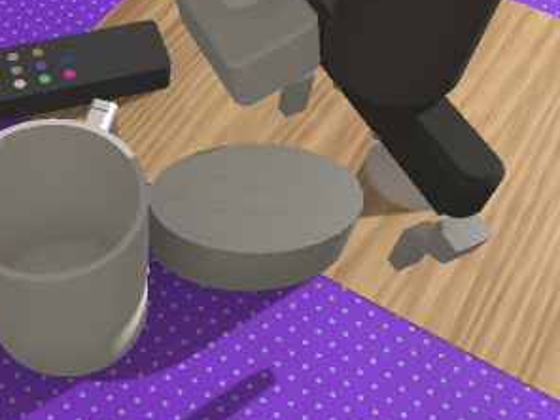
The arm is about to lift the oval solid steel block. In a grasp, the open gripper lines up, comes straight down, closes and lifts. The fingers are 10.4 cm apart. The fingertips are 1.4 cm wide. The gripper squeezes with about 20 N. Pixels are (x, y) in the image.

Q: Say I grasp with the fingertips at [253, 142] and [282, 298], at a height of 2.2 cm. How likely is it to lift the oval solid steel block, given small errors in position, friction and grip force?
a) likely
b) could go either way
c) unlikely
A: b
